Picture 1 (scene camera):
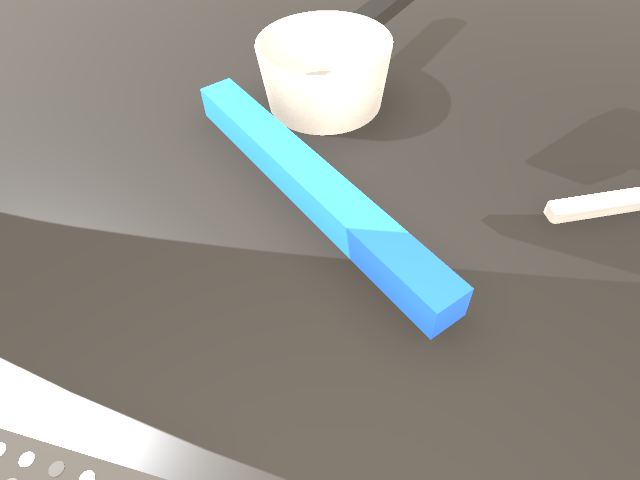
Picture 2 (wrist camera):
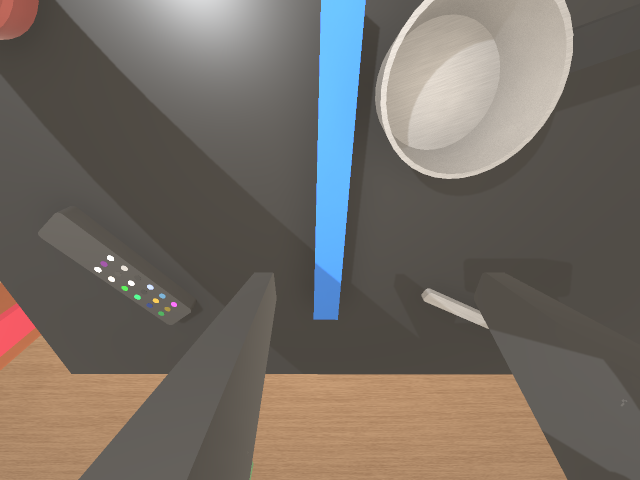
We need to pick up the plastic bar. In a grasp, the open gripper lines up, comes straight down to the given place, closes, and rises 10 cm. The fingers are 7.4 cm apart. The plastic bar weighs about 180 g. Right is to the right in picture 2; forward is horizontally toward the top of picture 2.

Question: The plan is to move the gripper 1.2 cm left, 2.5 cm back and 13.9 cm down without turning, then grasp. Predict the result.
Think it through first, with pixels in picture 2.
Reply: Open fingertips: (288, 204) and (372, 204)
Their height above the table: 2.8 cm
Way in: clear.
Between the pads: nothing. They close 0.2 cm short of it.
Answer: The fingers miss it, and close on air.

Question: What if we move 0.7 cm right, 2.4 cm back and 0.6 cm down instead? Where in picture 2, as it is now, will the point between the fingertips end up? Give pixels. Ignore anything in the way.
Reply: (385, 320)

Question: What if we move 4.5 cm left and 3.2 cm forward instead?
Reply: (241, 201)

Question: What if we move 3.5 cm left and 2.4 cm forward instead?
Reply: (274, 225)

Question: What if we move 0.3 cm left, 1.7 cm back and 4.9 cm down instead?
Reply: (351, 252)

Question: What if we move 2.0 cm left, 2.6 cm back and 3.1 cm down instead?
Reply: (321, 286)

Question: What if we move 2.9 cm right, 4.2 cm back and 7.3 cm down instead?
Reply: (392, 264)

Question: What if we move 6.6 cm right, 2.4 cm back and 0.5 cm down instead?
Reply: (522, 321)

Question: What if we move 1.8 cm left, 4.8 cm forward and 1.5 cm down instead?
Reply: (329, 140)
